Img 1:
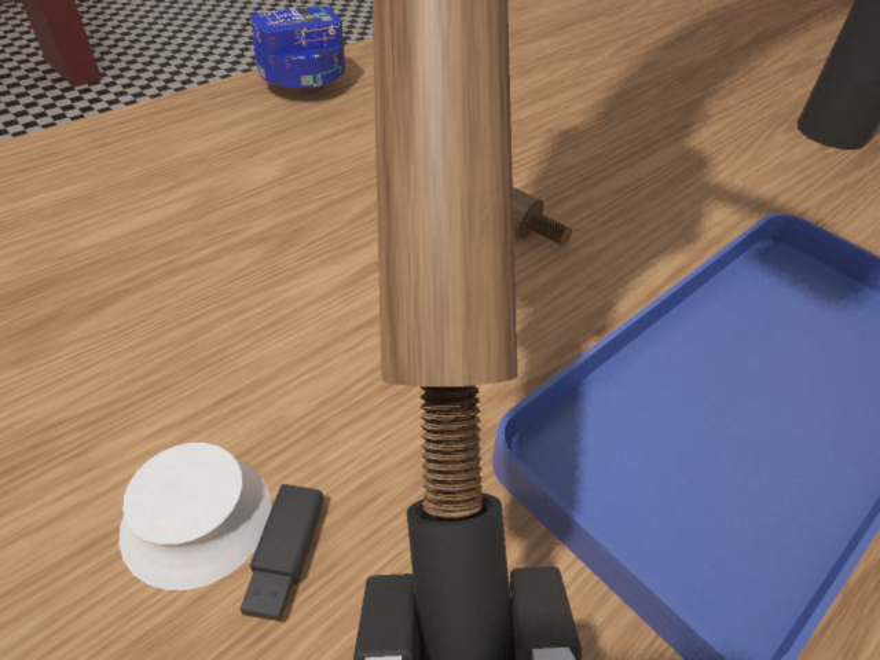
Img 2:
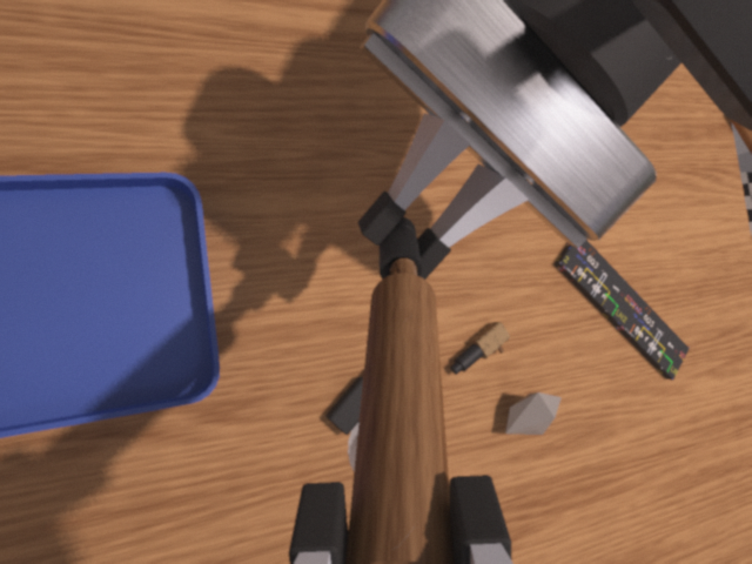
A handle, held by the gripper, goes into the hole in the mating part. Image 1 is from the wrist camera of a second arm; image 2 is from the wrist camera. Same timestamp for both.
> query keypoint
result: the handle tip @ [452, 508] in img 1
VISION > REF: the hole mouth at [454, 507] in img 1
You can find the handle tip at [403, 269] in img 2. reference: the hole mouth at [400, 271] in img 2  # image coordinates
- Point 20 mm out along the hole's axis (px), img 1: [442, 388]
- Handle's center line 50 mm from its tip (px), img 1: [445, 199]
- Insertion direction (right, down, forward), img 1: [0.09, 0.99, 0.05]
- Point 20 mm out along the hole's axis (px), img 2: [403, 302]
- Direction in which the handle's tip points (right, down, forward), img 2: [0.04, -0.51, 0.86]
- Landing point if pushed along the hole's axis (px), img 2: [403, 268]
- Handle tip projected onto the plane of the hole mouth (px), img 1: [453, 510]

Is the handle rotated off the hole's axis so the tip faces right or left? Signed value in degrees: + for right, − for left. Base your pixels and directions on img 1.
-4

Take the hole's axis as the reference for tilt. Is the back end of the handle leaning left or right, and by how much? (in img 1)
Right, 4°

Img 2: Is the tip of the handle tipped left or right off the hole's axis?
Right
